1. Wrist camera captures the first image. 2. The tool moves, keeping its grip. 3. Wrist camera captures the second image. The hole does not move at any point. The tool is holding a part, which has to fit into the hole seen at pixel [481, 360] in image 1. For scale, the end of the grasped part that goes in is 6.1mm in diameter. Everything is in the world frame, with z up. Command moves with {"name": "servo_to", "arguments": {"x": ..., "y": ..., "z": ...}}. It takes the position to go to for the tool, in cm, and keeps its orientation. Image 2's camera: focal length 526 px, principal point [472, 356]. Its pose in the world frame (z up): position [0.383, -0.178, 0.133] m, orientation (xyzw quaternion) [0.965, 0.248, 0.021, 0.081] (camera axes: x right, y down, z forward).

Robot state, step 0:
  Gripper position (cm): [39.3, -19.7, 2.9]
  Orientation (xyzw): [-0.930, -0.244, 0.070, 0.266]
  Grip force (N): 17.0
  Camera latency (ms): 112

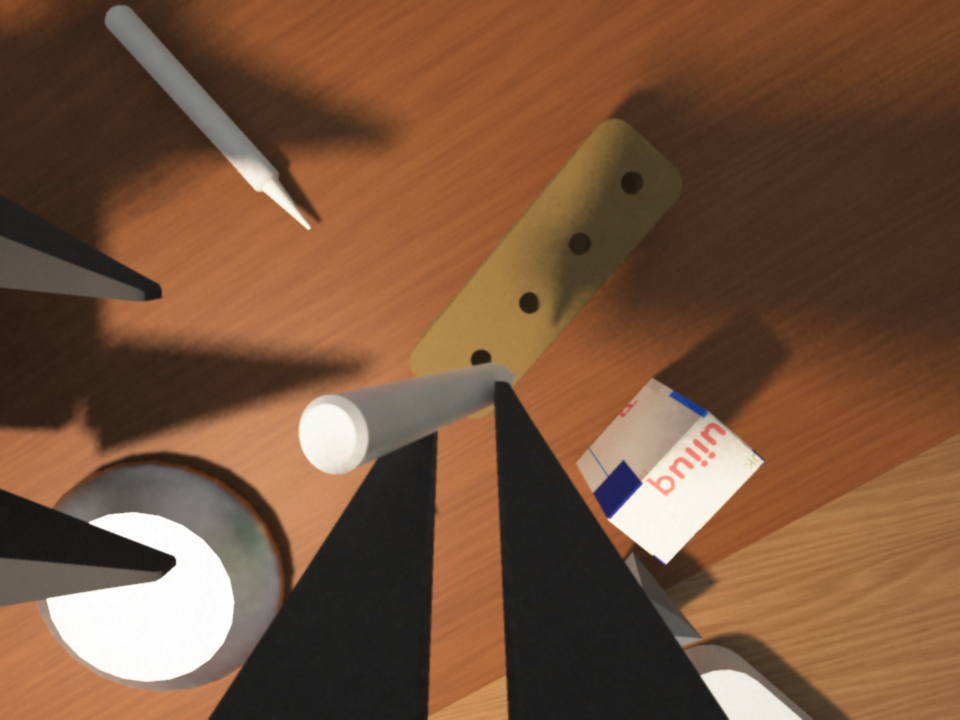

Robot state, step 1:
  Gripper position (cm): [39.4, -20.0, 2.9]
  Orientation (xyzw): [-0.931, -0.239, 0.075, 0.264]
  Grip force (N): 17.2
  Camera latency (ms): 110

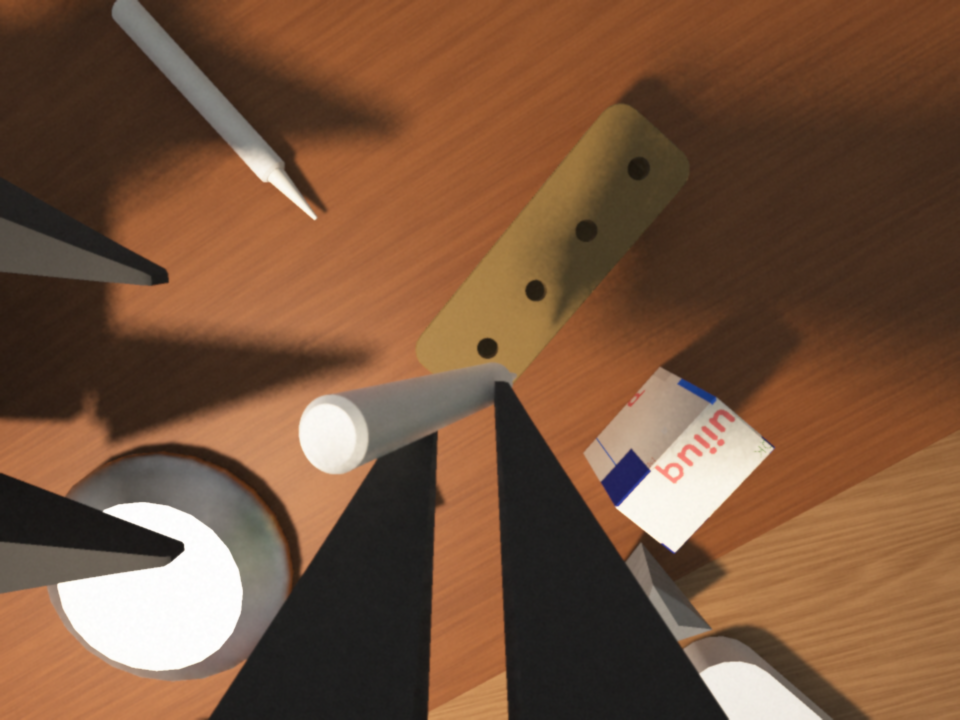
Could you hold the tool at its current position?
{"name": "servo_to", "arguments": {"x": 39.4, "y": -20.0, "z": 2.9}}
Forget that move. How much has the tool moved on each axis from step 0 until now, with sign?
[0.1, -0.3, 0.0]
